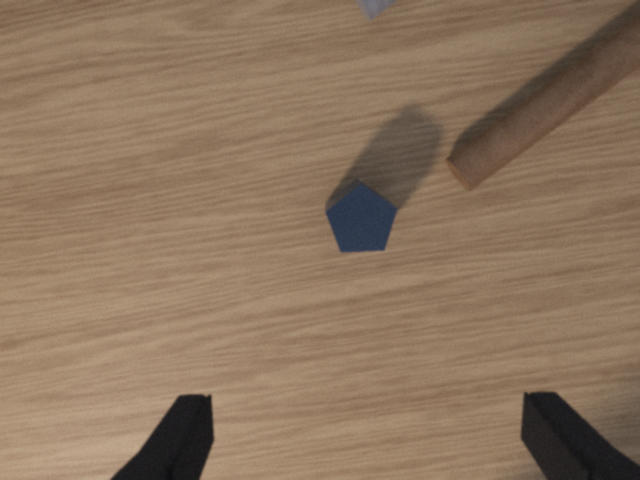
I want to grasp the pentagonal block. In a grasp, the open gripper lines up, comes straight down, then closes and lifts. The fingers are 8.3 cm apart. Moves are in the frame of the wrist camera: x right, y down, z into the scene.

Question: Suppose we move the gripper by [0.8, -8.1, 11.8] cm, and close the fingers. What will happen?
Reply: A finger catches its edge, and pushes it aside.

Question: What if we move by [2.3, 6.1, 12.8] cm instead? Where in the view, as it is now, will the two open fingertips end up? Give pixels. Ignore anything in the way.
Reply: [308, 447] and [468, 446]

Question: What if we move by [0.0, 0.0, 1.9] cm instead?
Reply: [226, 395] and [497, 393]

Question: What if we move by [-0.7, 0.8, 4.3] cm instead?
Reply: [219, 398] and [453, 396]
